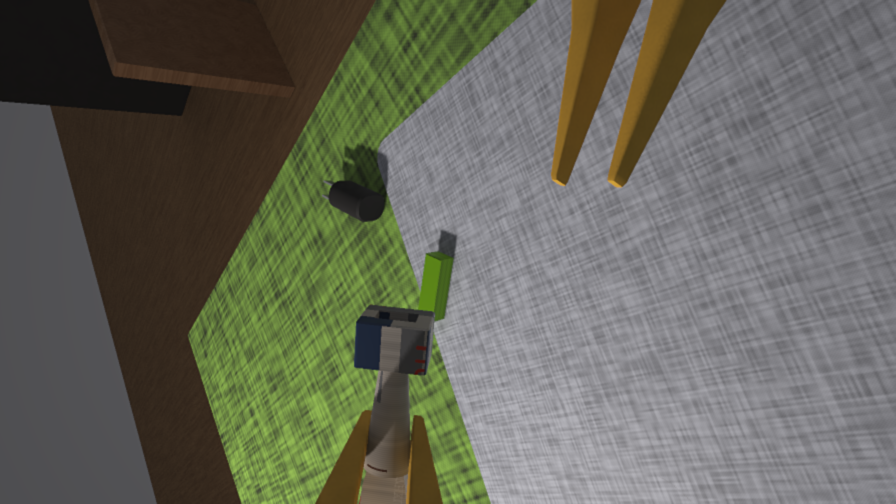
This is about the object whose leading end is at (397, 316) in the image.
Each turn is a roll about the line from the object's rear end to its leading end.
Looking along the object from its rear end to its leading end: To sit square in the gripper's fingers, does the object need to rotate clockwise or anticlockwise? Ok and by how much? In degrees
clockwise, 7 deg
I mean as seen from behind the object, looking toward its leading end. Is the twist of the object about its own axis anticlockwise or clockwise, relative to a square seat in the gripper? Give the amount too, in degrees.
anticlockwise, 7 deg
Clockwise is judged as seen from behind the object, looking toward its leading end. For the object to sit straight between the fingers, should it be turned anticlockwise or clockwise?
clockwise
